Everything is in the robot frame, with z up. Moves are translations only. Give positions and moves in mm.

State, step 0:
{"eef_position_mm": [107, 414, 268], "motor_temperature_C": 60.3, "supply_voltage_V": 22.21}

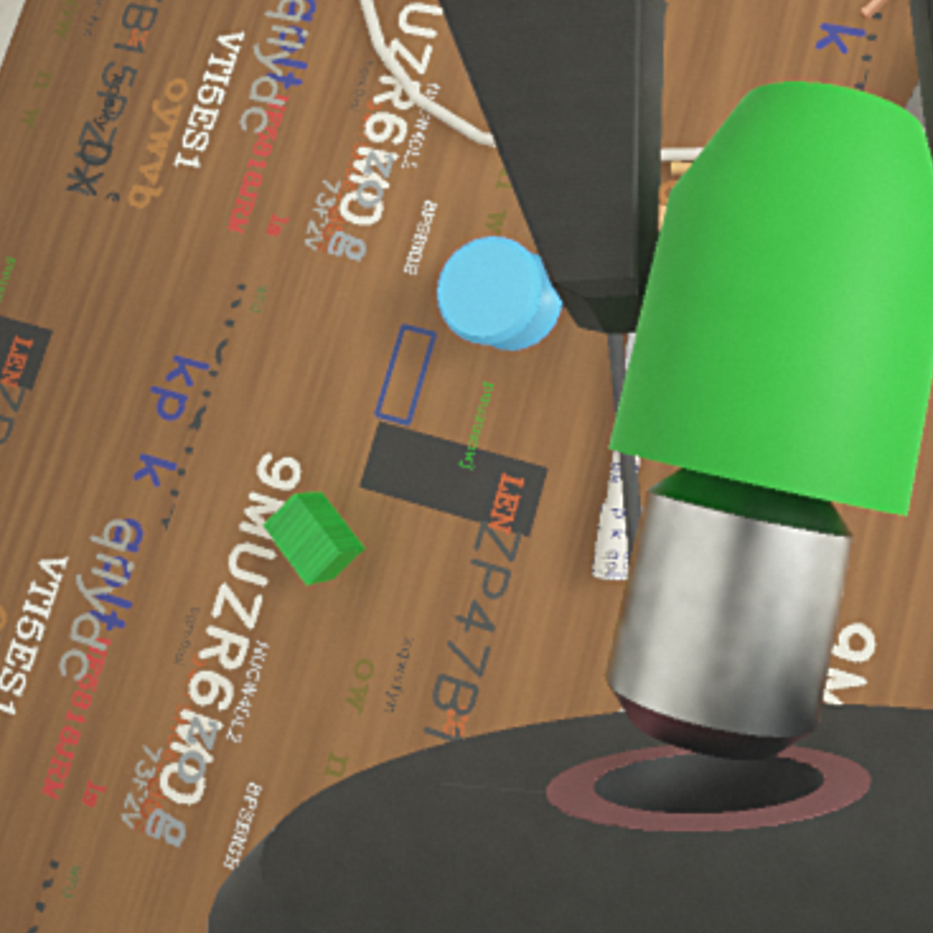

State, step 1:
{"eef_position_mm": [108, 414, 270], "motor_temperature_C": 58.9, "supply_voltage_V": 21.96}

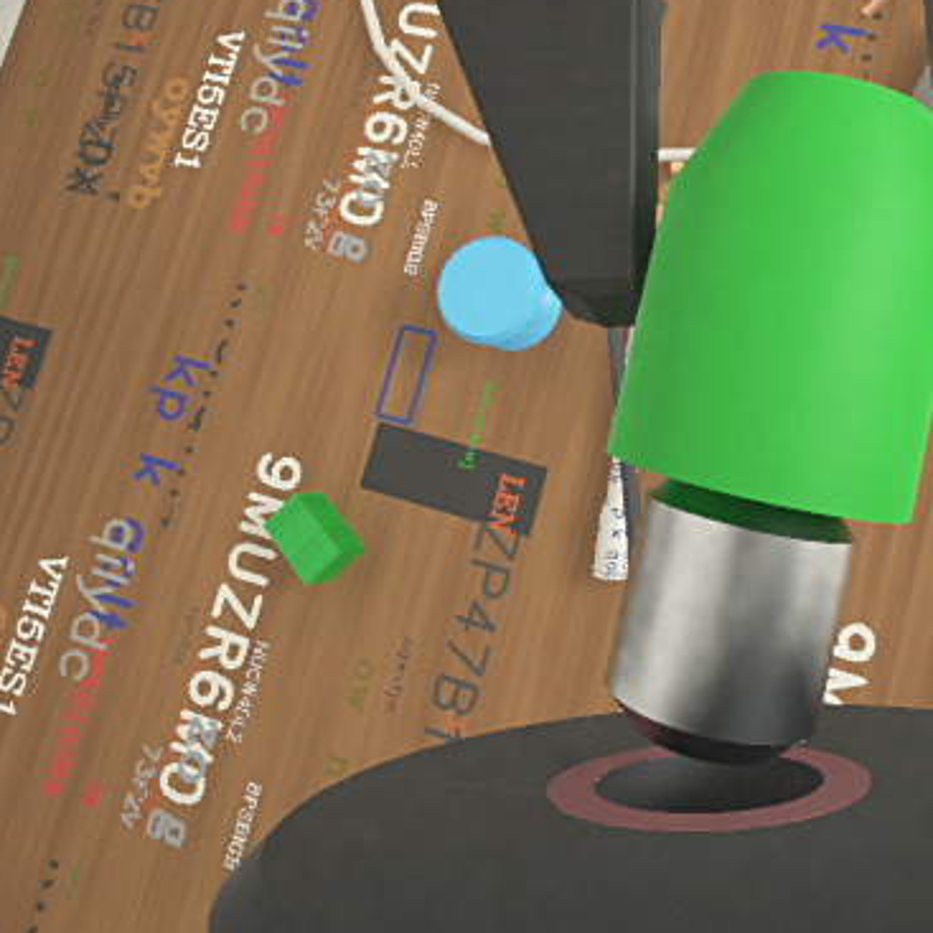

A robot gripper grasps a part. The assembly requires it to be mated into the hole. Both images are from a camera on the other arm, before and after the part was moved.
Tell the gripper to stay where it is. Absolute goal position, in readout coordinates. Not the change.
[108, 414, 270]
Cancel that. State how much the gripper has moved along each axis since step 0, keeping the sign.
[1, 0, 2]
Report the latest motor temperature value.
58.9 C
